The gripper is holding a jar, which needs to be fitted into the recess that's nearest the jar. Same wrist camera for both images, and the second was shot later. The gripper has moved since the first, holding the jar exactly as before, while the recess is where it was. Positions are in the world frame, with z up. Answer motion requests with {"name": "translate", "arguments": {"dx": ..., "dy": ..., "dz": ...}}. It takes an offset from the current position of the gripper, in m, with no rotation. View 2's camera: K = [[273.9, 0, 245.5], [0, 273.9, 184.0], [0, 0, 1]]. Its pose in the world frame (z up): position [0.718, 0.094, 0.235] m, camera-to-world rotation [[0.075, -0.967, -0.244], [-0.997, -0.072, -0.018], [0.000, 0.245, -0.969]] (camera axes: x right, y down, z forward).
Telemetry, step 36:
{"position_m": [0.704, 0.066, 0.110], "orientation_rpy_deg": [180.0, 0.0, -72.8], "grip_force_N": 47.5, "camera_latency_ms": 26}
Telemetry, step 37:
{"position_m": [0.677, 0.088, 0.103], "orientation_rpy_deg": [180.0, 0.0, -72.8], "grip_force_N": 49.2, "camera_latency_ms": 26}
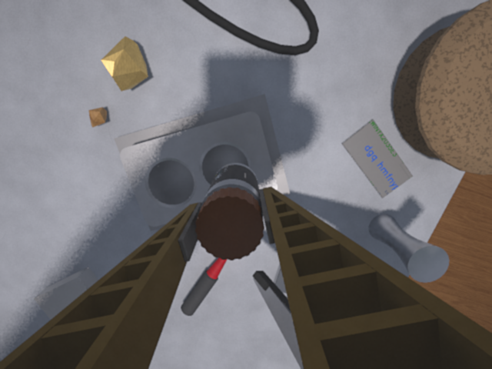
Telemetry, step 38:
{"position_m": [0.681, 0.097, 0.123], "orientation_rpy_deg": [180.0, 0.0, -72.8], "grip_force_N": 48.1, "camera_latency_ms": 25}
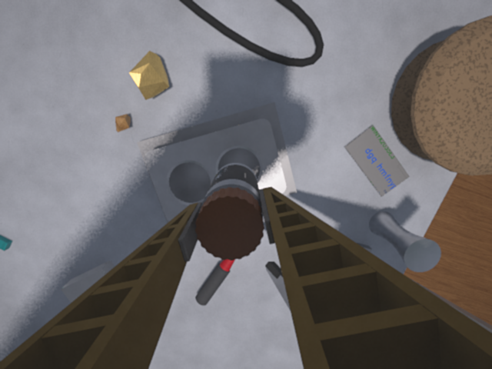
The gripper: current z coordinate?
0.123
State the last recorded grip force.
48.1 N
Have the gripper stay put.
{"name": "translate", "arguments": {"dx": 0.000, "dy": 0.000, "dz": 0.000}}
